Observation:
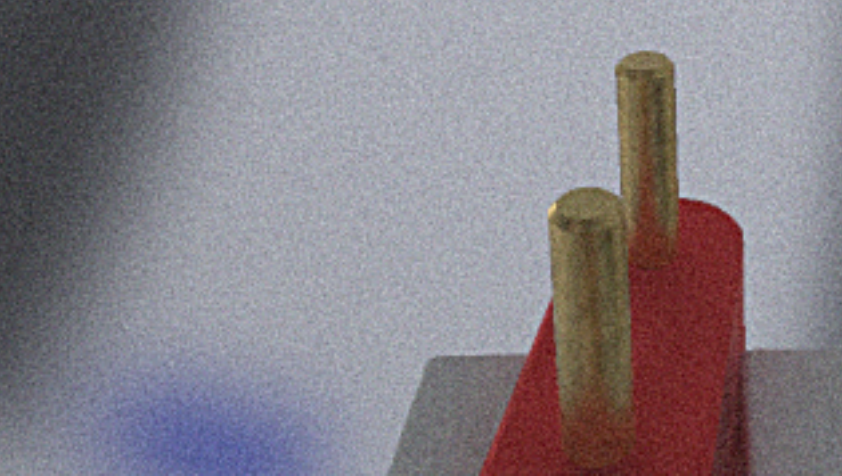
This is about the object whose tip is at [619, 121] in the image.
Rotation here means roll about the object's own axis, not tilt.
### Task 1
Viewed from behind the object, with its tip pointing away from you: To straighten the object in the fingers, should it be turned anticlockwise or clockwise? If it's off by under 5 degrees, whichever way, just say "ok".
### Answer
clockwise
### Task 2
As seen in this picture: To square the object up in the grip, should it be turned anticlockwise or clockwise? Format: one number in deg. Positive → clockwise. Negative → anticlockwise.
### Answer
-7.9
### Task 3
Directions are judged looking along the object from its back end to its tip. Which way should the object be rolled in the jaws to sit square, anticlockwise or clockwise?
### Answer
clockwise
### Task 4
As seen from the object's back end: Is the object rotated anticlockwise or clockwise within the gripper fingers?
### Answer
anticlockwise
